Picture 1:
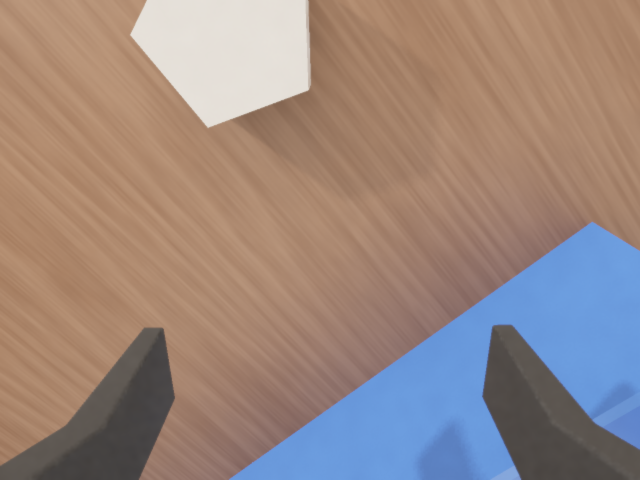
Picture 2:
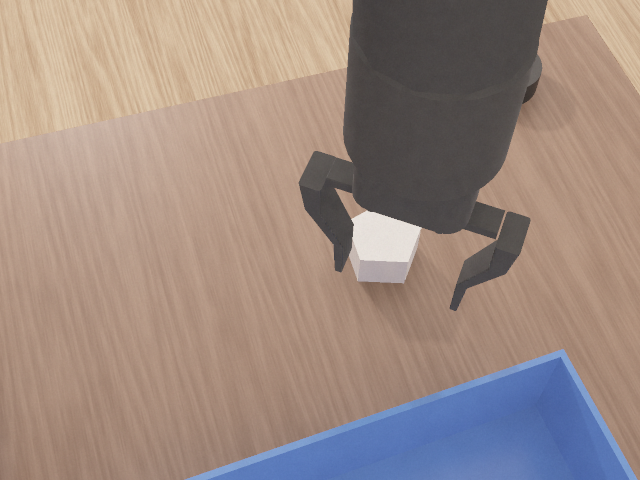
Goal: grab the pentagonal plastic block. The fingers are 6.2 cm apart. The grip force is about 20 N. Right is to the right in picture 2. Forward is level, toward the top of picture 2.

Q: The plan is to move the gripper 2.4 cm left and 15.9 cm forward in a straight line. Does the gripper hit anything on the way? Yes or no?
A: No
